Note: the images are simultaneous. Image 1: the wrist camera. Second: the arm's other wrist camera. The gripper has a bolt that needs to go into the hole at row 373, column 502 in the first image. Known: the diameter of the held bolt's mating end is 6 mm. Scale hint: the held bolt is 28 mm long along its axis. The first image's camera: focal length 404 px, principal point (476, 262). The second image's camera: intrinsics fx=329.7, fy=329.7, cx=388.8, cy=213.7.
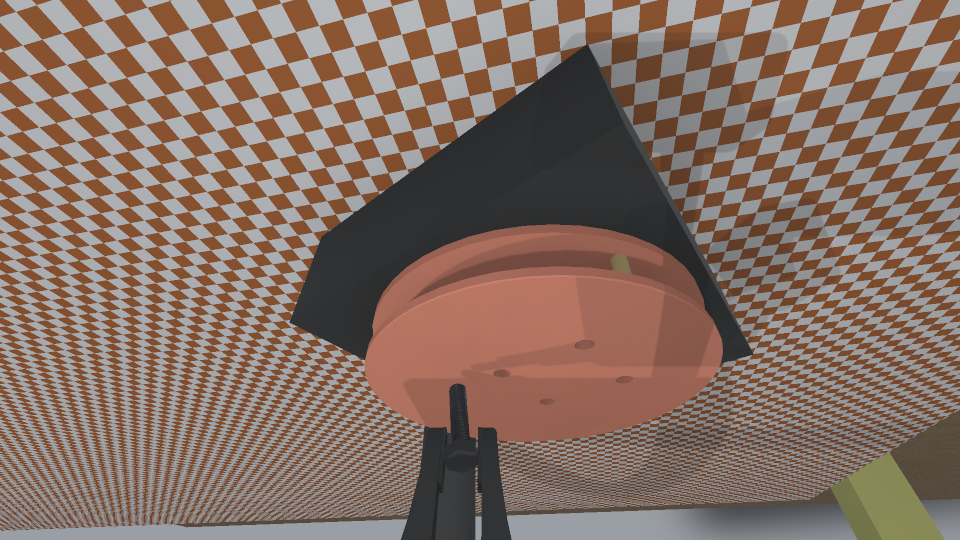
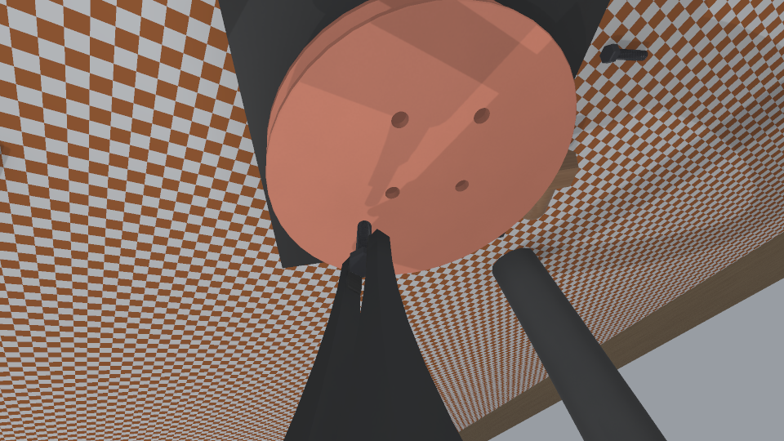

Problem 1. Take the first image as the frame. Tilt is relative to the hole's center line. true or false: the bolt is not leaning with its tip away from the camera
false
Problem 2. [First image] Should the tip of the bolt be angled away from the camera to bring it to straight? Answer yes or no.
no
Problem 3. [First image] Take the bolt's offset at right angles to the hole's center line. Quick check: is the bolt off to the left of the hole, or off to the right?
It's off to the left.
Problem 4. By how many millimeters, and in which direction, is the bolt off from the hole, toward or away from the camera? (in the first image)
5 mm toward the camera
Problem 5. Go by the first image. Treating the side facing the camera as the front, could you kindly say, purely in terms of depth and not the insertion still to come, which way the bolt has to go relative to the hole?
Toward the back
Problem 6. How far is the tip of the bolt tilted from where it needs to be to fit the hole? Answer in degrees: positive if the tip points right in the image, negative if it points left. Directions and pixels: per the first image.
-5.4°
